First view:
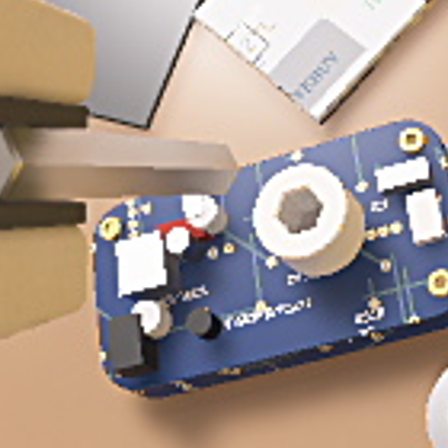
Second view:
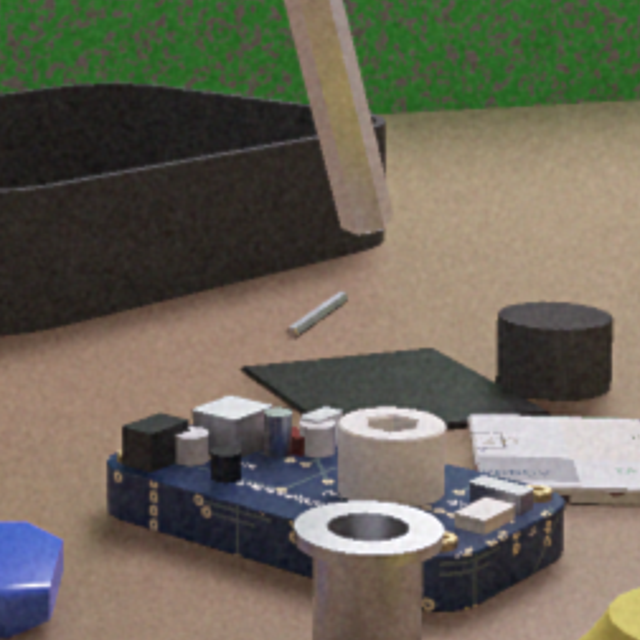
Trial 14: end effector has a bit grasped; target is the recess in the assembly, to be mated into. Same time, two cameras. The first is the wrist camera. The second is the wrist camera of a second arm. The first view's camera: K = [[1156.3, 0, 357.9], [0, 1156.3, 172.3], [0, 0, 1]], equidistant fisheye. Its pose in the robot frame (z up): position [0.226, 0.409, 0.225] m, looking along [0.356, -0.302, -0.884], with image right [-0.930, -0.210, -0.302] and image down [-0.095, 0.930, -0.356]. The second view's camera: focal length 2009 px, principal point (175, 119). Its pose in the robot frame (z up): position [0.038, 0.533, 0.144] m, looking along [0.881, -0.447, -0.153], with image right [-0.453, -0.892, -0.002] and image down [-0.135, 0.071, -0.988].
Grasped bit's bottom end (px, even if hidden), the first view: (214, 168)
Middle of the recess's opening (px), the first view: (299, 210)
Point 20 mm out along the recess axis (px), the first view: (256, 170)
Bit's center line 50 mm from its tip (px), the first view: (53, 164)
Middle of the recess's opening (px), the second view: (391, 423)
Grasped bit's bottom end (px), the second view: (368, 223)
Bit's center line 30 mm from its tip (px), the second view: (327, 58)
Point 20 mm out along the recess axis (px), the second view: (393, 305)
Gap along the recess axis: 34 mm
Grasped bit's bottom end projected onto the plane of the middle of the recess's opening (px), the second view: (365, 427)
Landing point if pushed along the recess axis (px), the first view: (293, 238)
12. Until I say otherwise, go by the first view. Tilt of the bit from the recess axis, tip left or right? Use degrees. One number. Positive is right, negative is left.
-2.3
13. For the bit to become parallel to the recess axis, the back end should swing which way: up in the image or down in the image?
Up
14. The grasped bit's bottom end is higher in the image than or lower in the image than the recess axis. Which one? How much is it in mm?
Lower, 5 mm
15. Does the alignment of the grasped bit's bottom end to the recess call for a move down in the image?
No
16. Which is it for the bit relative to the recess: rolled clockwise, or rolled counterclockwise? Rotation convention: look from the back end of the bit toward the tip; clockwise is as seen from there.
Clockwise
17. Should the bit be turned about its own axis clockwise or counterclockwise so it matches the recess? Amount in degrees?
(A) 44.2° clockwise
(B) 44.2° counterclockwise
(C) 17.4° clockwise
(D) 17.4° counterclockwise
D
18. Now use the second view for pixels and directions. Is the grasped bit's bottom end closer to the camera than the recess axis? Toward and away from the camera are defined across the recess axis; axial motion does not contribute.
Yes
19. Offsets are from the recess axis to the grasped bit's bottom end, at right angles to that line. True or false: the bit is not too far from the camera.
True
